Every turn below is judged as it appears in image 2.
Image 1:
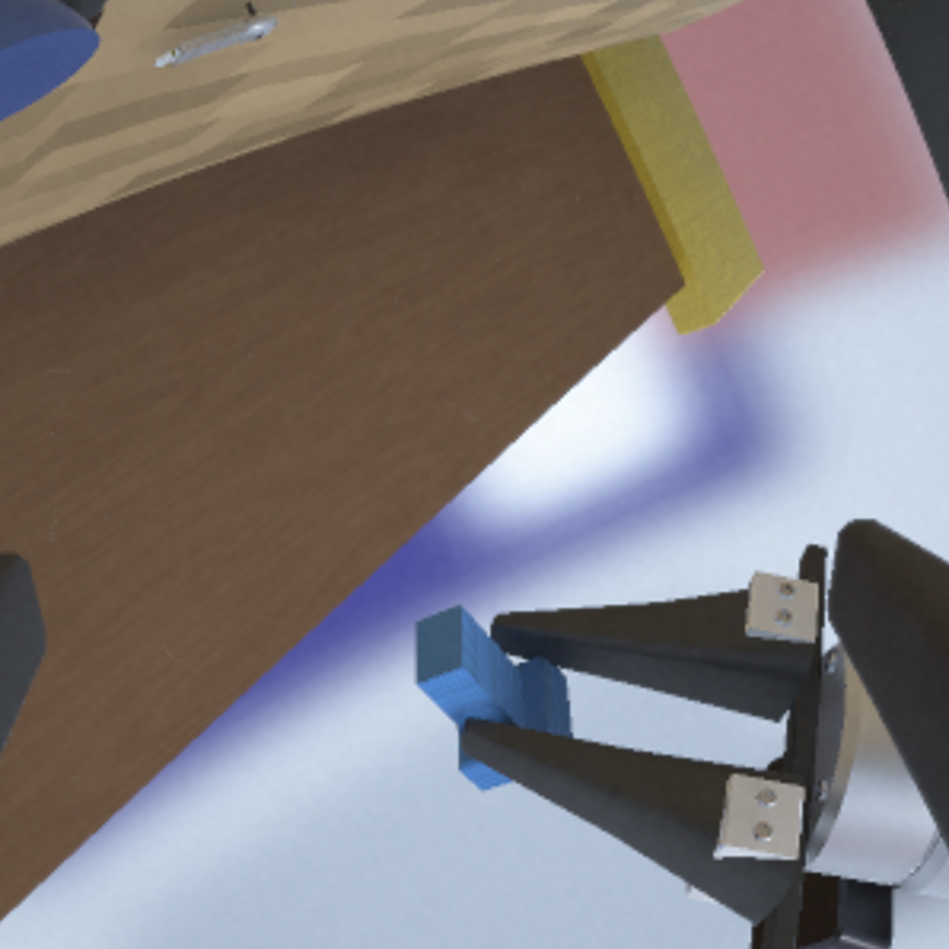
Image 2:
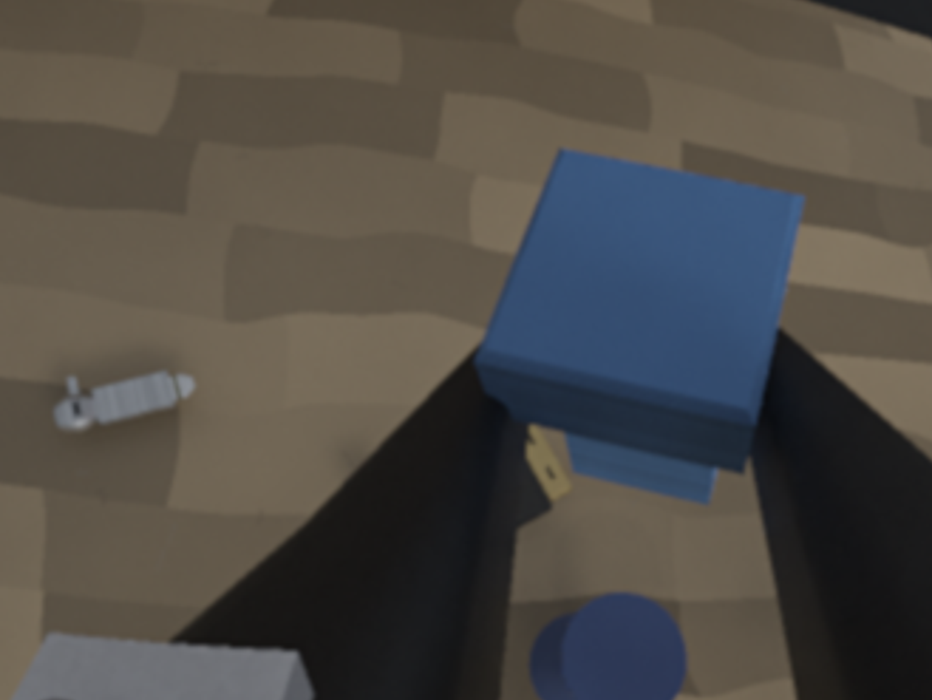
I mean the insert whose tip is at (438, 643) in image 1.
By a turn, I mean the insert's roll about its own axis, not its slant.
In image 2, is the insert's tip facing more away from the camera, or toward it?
Away
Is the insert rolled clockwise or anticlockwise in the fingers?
Clockwise
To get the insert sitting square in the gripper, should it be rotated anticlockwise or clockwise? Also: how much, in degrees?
17° anticlockwise
